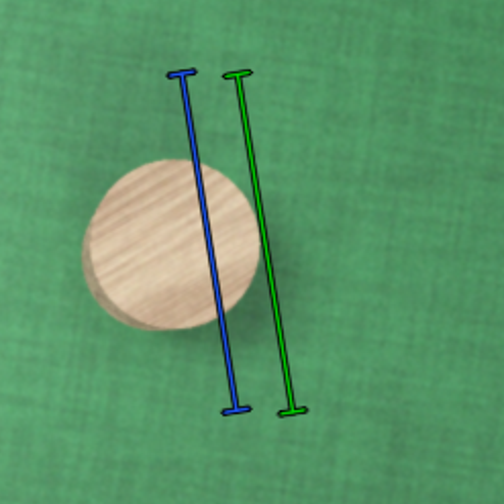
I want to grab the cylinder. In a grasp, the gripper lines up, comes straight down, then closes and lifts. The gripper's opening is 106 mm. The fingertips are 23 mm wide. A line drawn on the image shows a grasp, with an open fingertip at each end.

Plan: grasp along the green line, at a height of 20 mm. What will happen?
A finger catches its edge, and pushes it aside.
